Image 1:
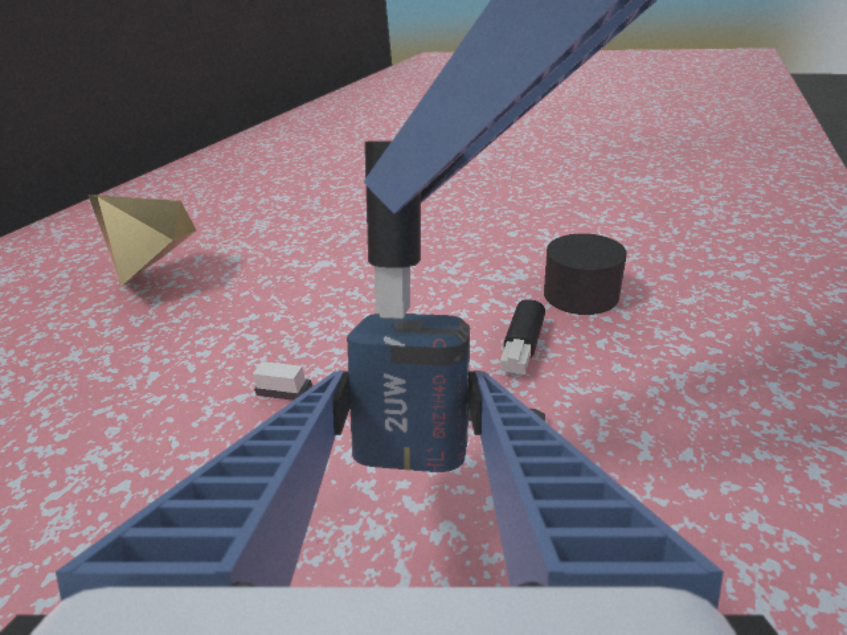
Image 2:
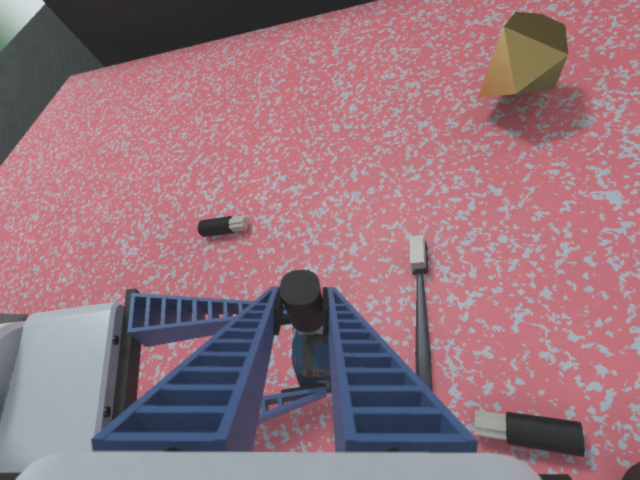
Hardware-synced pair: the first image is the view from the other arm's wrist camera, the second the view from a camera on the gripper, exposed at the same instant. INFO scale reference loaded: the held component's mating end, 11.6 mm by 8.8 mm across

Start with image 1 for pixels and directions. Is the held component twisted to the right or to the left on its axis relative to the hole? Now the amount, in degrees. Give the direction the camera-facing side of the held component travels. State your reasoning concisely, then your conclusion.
Across its tip, its midline runs from (381, 311) to (410, 313)
Matched to the hole, that would run from (381, 311) to (410, 313)
So it's rolled about 0°
So: 0°
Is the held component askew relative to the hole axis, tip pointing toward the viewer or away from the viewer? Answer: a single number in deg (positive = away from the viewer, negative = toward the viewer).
+3
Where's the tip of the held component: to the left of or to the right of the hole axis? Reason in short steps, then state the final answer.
Tip at (395, 312), hole at (410, 325)
Gap along the axis ≈ 4.7 mm
Pushed straight in, it lands at (395, 328)
Its miss has a component of 14.4 px to the left
Scale that way ≈ 3.34 px/mm
Offset = 14.4 / 3.34 = 4.3 mm
So: Left
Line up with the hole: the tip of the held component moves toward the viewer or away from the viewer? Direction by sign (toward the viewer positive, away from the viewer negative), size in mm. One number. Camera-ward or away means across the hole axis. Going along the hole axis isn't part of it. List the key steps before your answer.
Image 1: tip at (395, 312), hole at (410, 325)
Image 2: tip at (310, 327), hole at (318, 338)
Let g be the gap along the axis, d the offset away from image 1's camera, and s the offset to the right in image 1
s ≈ -4.3 mm
In image 1 it looks 3.8 mm out along the axis: 0.96 g + 0.28 d = 3.8
In image 2 it looks -3.1 mm across the axis (right is positive): 0.99 d + 0.11 s = -3.1
Solving: g = 4.7 mm, d = -2.7 mm
So: -2.7
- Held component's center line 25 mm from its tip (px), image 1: (394, 227)
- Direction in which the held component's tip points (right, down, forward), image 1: [0.00, 0.95, 0.31]
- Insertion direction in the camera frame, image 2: [0.02, 0.53, 0.85]
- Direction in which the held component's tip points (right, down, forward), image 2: [0.07, 0.52, 0.85]
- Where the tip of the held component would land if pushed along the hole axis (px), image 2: (311, 331)
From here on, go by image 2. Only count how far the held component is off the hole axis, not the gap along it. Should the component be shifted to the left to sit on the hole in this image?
No
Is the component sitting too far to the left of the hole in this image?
Yes
